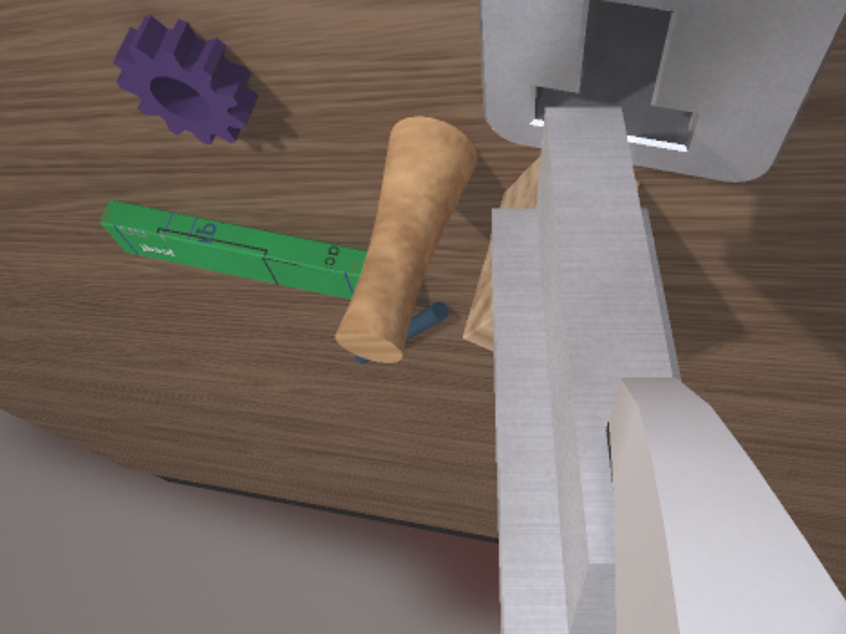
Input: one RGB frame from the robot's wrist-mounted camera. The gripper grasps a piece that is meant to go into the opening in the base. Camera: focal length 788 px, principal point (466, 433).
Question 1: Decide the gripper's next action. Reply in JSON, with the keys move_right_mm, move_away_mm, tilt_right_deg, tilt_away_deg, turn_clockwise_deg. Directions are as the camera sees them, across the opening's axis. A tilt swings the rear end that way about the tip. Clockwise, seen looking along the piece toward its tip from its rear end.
{"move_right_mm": 2.9, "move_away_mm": -6.7, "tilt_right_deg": -14, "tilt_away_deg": 17, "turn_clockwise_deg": -1}
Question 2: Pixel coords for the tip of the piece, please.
(573, 180)
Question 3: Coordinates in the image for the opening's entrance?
(617, 78)
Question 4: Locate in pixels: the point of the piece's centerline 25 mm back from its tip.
(586, 288)
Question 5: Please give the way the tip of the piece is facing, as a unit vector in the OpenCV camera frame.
[0.00, -0.82, 0.57]
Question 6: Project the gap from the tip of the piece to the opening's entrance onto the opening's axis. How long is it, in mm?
16.2 mm
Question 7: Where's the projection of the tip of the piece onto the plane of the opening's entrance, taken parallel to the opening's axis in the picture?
(593, 103)
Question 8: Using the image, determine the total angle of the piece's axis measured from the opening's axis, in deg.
22°
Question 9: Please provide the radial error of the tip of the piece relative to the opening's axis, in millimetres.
7.3 mm
